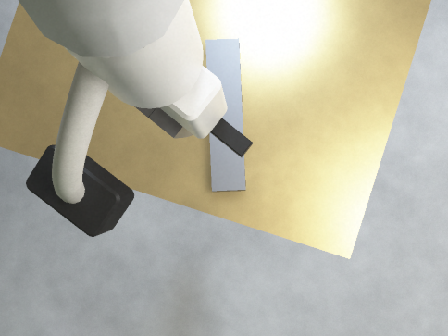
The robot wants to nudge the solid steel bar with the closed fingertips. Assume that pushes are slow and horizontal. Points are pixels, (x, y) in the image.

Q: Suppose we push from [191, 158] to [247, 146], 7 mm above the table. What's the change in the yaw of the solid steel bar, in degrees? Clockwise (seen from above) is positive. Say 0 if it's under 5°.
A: -30
